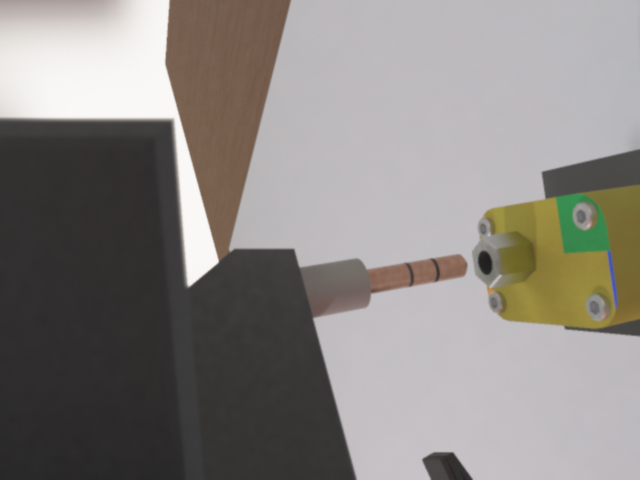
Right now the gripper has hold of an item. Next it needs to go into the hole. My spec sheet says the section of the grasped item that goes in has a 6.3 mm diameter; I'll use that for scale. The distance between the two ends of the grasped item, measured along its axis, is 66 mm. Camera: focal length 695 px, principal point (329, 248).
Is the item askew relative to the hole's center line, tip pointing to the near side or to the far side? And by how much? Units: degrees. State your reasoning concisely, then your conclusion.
Tip at (462, 265)
30 mm back along its center line: (359, 283)
If it were straight, that would be at (359, 283)
The difference has a component of 0.0 px to the near side
At about 1.6 px/mm, that's 0.0 / 1.6 = 0.0 mm
Its rear end leans asin(0.0 / 30) = 0° that way
Final answer: 0 deg
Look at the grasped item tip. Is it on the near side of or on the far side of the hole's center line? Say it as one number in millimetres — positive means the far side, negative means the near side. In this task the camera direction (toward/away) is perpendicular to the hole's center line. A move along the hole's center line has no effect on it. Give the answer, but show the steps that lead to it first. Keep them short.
Tip at (462, 265), hole at (485, 262)
Gap along the axis ≈ 6.4 mm
Pushed straight in, it lands at (483, 261)
Its miss has a component of 1.7 px to the far side
Scale that way ≈ 2.12 px/mm
Offset = 1.7 / 2.12 = 0.8 mm
Final answer: 0.8
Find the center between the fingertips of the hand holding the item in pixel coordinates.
(266, 292)
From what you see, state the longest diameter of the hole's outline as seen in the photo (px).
25
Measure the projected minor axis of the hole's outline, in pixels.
14
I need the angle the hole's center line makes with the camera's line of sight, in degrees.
56
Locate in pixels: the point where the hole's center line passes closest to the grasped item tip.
(464, 266)
